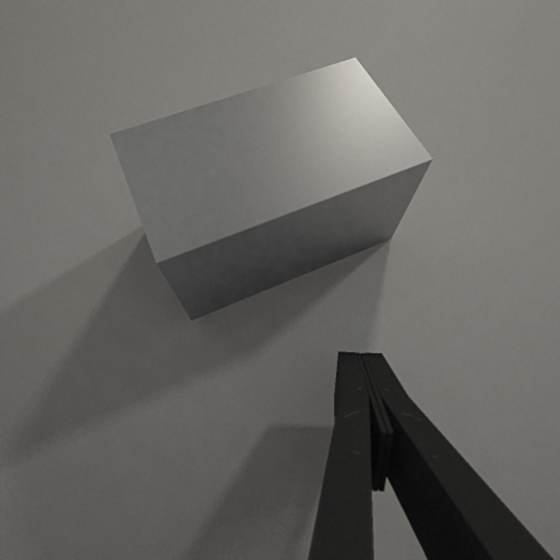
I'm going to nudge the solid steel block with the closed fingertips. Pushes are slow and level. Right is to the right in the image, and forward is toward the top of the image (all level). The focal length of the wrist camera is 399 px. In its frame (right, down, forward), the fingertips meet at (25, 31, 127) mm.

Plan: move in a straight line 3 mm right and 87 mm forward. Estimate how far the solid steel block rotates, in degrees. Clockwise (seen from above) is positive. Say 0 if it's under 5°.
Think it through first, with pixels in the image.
The push goes from (357, 376) to (349, 160).
In the image, it goes mostly up.
The center of mass is at (270, 194). Projected to the push's height, it's at (270, 210).
The push's line passes right of the center of mass.
Pushing up, right of the center of mass, turns it counterclockwise.
Answer: -39
